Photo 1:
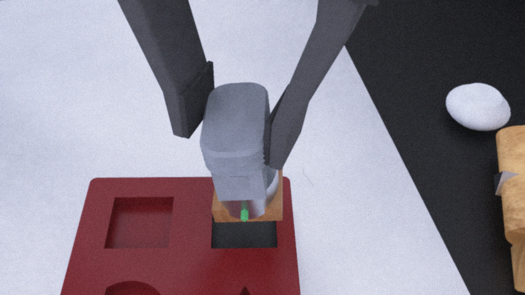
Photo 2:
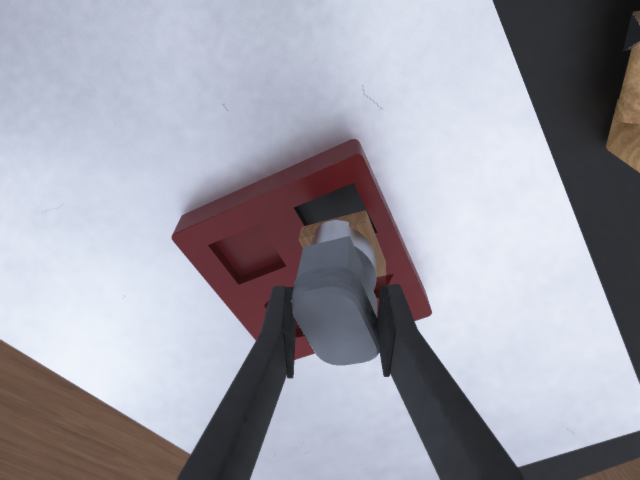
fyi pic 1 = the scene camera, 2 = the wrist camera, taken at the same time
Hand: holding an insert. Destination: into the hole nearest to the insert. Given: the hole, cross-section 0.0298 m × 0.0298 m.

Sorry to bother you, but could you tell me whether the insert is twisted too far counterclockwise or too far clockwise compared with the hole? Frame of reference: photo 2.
Clockwise
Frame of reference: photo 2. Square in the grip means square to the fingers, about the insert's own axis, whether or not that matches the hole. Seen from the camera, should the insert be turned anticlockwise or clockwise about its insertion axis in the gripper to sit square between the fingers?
Clockwise
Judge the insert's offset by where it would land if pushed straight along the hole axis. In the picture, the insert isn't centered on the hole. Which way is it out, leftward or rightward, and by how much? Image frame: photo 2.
Rightward, 2.8 mm
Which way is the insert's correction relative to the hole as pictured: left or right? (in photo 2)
Left
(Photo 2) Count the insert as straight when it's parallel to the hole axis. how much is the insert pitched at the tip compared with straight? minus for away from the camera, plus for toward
+2°
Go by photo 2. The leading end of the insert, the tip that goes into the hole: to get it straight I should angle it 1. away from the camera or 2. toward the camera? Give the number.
1
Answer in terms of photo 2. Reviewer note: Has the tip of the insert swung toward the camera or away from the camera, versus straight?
The tip has swung 2° toward the camera.
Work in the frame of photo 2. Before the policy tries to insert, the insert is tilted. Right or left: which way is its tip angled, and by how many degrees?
Right, 7 degrees
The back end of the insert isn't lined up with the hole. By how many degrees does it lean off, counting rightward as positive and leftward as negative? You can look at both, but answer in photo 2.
-7°
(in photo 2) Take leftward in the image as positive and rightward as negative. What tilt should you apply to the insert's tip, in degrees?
7°
